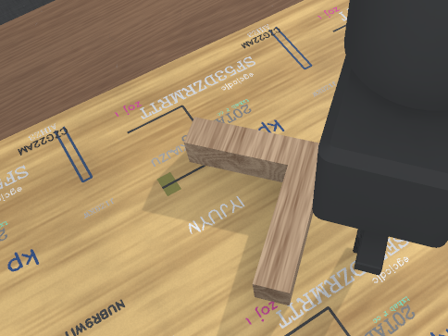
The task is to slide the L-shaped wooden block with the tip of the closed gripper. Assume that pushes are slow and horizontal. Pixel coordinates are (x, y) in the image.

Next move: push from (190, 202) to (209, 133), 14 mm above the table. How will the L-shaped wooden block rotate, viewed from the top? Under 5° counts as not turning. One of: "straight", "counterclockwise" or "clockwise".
clockwise
